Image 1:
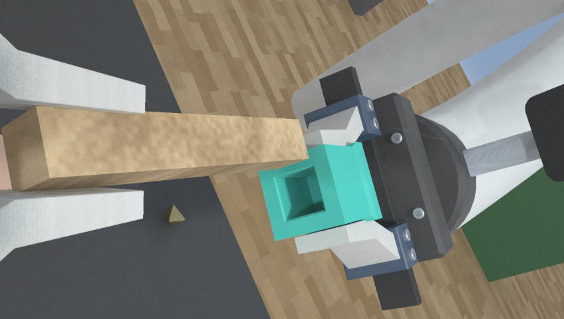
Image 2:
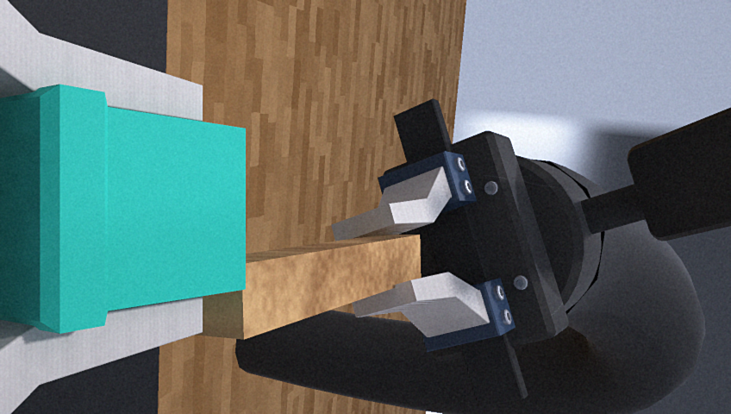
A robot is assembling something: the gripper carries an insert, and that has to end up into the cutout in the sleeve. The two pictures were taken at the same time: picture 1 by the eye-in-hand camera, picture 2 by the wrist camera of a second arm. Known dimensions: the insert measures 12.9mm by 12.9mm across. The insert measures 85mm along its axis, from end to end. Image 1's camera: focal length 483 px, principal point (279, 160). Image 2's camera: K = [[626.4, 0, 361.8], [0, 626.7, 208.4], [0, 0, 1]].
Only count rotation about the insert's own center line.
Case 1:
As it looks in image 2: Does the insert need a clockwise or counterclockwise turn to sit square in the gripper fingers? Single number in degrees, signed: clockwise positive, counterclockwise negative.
-17
